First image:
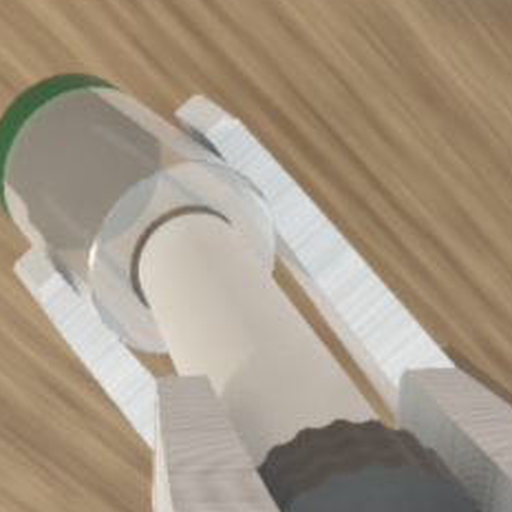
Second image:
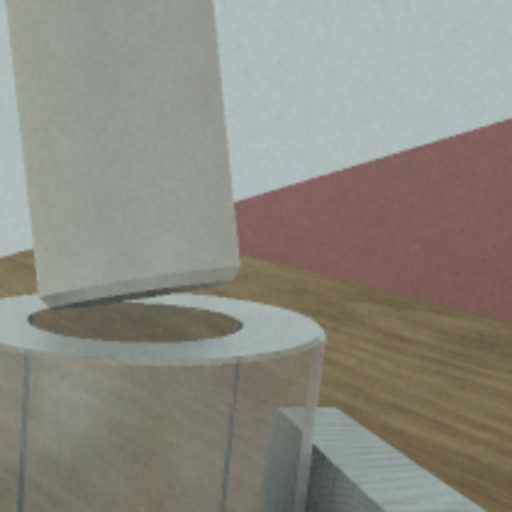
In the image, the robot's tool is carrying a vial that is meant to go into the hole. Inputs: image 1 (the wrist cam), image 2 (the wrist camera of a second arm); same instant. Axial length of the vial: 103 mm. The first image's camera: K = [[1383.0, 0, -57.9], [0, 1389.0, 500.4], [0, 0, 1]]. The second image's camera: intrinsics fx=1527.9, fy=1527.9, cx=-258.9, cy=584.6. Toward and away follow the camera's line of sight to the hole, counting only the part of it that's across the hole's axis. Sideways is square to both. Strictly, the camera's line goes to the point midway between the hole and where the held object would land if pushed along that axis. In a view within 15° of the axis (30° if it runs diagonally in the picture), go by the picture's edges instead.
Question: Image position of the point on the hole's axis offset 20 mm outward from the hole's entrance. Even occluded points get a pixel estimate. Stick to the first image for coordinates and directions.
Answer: (239, 310)
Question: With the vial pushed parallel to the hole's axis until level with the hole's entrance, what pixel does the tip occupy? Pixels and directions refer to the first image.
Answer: (186, 261)
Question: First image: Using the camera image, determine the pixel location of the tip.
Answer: (192, 266)
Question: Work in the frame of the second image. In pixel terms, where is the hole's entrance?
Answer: (133, 321)
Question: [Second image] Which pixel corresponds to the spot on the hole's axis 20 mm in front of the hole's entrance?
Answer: (152, 72)
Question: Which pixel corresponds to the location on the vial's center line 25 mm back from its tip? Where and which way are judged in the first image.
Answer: (219, 313)
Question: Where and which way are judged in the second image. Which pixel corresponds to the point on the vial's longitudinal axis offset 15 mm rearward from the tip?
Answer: (119, 114)
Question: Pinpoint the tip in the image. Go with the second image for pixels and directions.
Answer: (139, 295)
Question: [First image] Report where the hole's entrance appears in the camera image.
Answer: (184, 261)
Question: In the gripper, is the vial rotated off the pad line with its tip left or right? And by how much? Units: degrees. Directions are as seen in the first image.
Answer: 0 deg
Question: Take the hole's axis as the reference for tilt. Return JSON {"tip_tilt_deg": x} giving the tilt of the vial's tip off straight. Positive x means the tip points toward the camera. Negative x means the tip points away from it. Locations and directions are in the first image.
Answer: {"tip_tilt_deg": -15}
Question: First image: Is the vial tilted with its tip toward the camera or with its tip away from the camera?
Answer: It's tilted 15° with its tip away from the camera.
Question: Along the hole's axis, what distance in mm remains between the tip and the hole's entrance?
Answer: 2 mm
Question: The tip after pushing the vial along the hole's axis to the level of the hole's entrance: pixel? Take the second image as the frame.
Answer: (137, 321)
